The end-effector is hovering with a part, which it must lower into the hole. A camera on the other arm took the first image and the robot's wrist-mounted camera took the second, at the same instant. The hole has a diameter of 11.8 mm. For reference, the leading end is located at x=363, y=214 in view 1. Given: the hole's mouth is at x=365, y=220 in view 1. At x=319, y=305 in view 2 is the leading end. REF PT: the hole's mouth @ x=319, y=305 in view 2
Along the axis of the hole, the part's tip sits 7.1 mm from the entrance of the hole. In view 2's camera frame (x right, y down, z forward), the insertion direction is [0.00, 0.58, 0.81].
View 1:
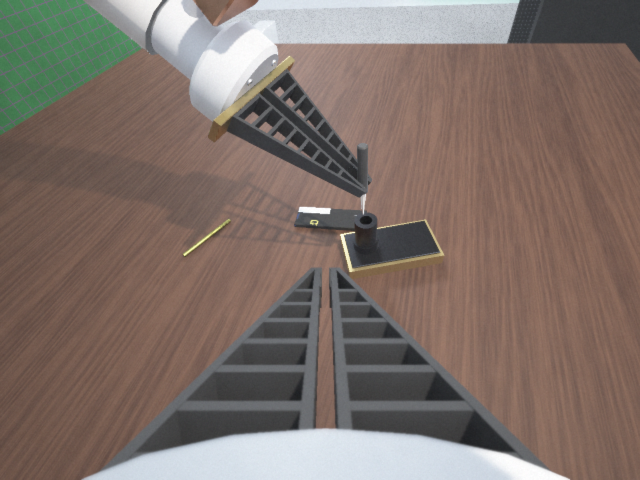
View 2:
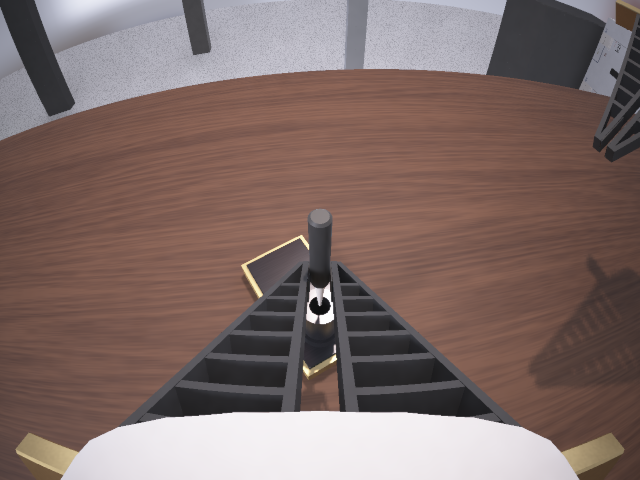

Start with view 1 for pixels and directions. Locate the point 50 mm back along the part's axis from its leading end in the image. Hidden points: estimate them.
x=362, y=169
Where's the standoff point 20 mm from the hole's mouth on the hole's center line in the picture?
x=366, y=204
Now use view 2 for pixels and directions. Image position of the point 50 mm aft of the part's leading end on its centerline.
x=320, y=252
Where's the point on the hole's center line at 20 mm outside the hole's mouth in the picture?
x=319, y=288
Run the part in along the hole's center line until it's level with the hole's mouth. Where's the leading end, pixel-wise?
x=319, y=310
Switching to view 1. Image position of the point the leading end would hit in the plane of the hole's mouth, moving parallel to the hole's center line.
x=363, y=219
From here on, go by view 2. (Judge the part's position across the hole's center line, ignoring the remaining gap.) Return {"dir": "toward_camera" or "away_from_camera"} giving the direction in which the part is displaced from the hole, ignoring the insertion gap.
{"dir": "toward_camera"}
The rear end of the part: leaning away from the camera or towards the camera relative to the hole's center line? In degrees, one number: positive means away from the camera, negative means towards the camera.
0
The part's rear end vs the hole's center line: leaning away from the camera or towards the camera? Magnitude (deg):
0°
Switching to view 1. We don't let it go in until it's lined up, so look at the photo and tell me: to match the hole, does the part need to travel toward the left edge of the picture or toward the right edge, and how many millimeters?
Toward the right edge, 2.7 mm
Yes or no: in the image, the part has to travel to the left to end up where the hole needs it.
No
